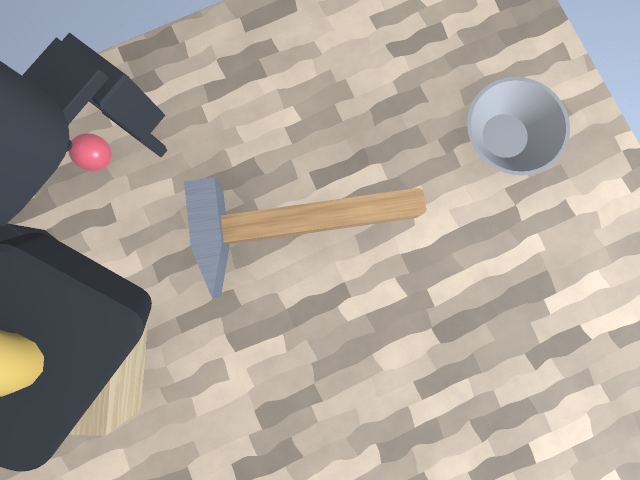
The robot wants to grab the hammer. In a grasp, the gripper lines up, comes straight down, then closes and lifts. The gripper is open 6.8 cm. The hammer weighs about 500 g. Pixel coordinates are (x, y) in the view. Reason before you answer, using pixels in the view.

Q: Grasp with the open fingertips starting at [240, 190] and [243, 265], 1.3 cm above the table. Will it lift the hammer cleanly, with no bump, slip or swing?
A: Way in: clear.
The fingers overlap it by 0.7 cm from their tips.
Width at the pads: 2.5 cm
Once gripped, the pads press on it head-on.
Weight: about 500 g
Center of mass: [220, 226], 1.9 cm horizontally from the middle of where it's gripped
The pads can hold that.
Answer: Yes
